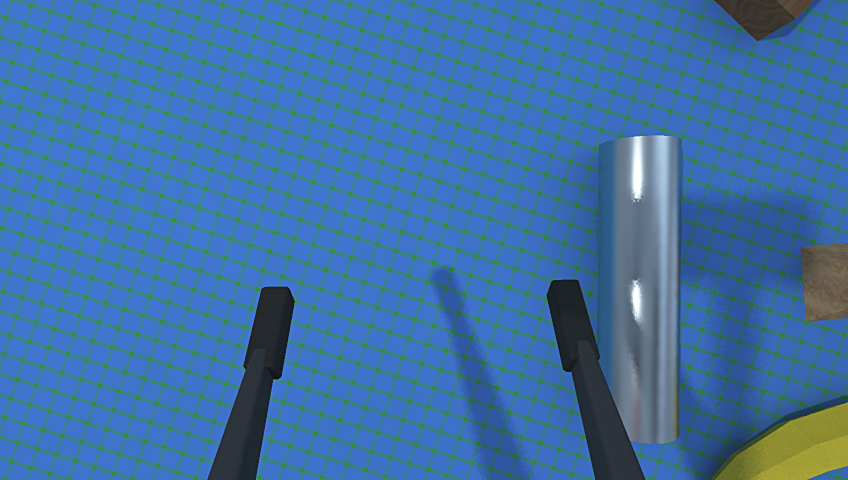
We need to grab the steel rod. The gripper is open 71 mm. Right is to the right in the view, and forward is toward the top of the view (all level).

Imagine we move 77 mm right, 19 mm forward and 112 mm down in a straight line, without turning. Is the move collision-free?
No
